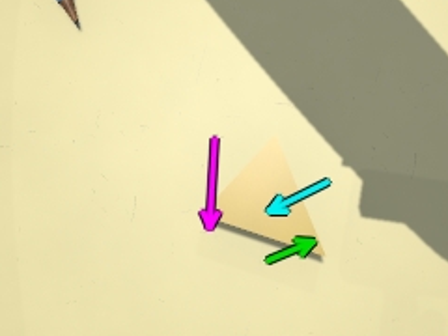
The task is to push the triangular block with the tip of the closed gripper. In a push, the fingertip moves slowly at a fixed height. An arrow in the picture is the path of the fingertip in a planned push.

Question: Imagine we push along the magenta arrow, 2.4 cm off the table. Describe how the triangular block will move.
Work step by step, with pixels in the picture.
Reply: The push goes from (214, 139) to (209, 227).
In the picture, it goes mostly down.
The center of mass is at (267, 202).
The push's line passes left of the center of mass.
Pushing down, left of the center of mass, turns it counterclockwise.
Answer: It slides, and turns counterclockwise by about 30° (seen from above).
